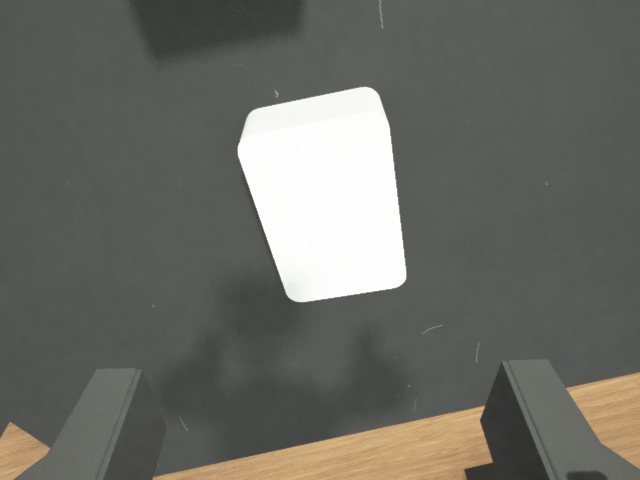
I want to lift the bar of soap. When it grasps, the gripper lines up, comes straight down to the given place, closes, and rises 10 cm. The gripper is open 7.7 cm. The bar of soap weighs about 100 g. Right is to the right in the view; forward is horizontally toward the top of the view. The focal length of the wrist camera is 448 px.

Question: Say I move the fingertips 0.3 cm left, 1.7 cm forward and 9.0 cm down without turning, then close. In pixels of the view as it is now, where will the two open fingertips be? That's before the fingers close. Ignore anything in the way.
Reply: (205, 155) and (415, 150)

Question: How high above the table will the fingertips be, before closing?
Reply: 3.0 cm

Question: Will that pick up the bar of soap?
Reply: No.
